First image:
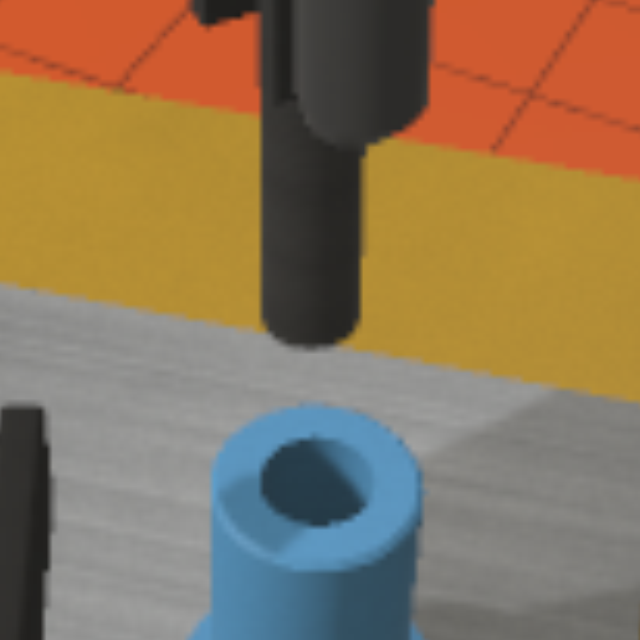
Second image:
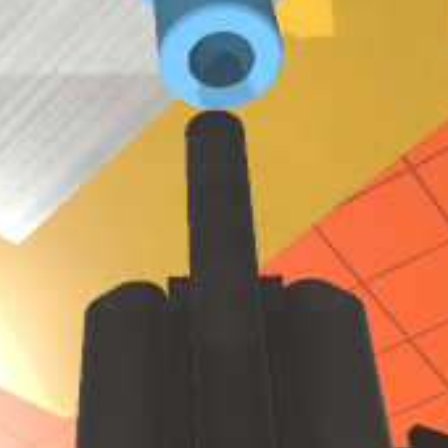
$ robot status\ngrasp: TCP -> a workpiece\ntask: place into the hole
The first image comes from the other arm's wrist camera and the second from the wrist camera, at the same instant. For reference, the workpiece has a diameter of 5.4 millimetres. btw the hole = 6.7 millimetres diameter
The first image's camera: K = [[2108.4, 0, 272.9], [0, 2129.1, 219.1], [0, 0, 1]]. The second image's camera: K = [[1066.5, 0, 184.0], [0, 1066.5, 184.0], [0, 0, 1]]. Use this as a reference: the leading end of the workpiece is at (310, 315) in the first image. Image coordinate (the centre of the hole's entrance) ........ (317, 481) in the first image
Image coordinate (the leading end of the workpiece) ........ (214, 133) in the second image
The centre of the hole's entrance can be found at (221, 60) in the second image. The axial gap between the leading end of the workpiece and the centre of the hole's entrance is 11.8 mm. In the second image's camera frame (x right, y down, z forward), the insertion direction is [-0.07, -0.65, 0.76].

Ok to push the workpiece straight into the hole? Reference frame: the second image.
Not yet. Swing the workpiece's rear end 3 degrees right, pivoting on its tip. Move the workpiece 1.7 mm right. Then slide it straight in.
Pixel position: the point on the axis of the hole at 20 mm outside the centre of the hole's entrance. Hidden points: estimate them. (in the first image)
(329, 223)
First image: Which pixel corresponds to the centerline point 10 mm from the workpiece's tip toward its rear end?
(312, 171)
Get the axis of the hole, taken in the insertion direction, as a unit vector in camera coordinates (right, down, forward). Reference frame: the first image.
[-0.02, 0.74, 0.68]
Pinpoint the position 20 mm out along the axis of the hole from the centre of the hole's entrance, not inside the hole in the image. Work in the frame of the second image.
(243, 193)
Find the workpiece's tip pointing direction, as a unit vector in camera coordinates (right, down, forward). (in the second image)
[-0.02, -0.65, 0.76]
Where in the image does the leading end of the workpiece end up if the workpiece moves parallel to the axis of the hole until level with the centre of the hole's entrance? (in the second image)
(204, 59)
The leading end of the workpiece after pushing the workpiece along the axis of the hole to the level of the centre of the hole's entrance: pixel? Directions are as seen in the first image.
(304, 460)
